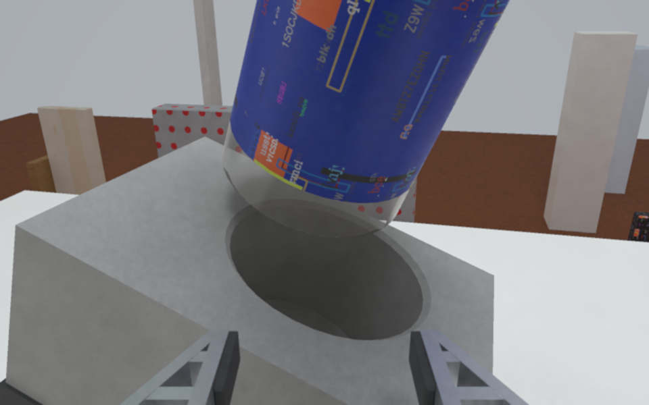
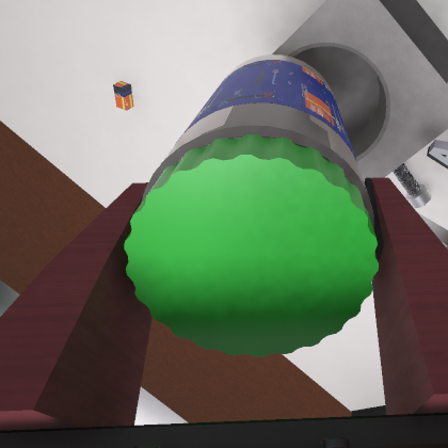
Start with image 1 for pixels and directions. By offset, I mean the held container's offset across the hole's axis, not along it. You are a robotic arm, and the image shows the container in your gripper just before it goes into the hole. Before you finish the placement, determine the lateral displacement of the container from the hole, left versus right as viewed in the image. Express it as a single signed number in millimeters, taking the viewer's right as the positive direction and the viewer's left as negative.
-16.5 mm
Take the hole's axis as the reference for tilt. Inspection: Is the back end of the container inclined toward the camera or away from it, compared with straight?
The back end is inclined 9.0° toward the camera.
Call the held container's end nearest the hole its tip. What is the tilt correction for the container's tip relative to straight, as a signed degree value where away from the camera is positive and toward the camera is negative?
-9.0°
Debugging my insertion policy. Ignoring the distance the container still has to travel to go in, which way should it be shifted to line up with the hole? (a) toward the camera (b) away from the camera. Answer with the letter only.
a
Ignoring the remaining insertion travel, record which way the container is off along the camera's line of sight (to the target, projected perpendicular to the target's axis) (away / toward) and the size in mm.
Away, 18.9 mm
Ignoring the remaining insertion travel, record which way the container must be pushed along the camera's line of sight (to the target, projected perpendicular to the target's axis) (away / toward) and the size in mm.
Toward, 18.9 mm
